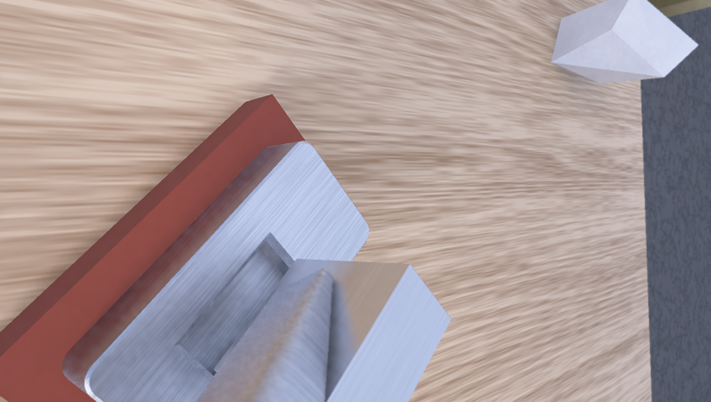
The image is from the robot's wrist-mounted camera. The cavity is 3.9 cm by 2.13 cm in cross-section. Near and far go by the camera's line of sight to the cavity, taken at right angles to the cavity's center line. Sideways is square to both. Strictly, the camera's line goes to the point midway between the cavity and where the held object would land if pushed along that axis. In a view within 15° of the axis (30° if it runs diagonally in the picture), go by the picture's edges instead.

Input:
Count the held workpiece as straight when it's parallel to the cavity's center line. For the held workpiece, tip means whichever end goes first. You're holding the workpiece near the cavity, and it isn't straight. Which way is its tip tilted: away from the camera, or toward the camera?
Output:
away
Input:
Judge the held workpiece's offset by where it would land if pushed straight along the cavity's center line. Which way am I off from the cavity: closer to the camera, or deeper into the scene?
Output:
Deeper into the scene.
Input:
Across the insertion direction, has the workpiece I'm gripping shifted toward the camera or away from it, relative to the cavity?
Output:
It has shifted away from the camera.
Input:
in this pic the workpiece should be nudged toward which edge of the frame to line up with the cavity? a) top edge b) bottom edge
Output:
a
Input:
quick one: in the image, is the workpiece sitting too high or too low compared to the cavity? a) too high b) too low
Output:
b
